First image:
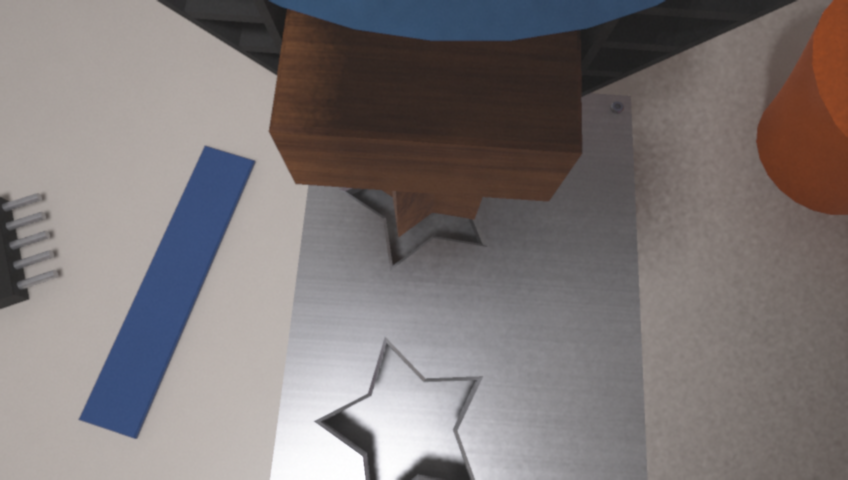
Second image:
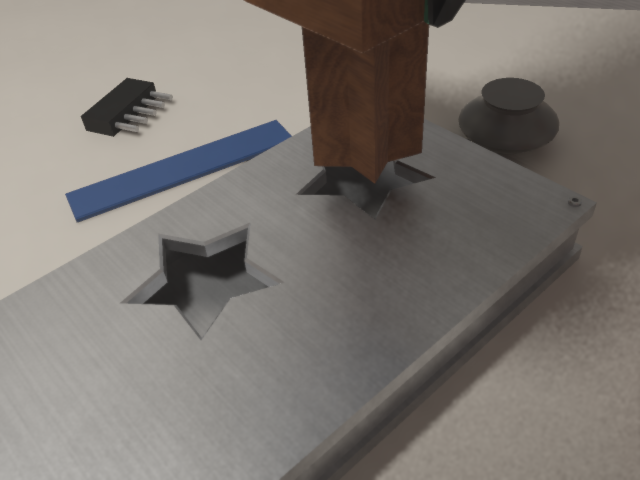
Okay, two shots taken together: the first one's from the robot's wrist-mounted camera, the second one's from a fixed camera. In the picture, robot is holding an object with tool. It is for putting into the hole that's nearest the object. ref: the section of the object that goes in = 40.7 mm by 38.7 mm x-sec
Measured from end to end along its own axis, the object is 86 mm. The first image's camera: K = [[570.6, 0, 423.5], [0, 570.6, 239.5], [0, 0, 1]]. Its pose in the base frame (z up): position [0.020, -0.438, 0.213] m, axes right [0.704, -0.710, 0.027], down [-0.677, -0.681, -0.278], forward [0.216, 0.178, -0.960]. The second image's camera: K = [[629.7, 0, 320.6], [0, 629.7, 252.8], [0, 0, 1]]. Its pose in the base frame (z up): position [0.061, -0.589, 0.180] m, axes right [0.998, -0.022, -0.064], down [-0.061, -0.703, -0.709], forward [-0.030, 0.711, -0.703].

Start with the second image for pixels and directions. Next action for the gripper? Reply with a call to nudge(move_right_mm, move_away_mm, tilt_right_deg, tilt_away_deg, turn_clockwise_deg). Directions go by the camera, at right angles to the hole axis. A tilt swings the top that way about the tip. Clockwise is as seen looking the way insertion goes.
nudge(-1.3, -1.2, 0, 0, 0)
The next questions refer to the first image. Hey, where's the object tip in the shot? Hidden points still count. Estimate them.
[423, 181]
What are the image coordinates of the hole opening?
[422, 195]
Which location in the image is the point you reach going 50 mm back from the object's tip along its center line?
[428, 104]
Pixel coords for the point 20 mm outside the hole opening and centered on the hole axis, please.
[423, 172]
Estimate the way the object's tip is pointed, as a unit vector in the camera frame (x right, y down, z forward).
[-0.03, 0.28, 0.96]
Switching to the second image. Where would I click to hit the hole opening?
[362, 172]
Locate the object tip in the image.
[365, 151]
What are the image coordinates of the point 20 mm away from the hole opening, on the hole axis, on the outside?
[361, 128]
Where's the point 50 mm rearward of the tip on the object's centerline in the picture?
[363, 25]
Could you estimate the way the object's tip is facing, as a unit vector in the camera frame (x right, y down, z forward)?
[0.07, 0.71, 0.70]
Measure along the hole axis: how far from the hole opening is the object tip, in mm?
8.8 mm
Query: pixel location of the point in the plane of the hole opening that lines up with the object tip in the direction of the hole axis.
[365, 170]
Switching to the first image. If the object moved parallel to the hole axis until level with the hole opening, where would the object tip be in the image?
[422, 190]
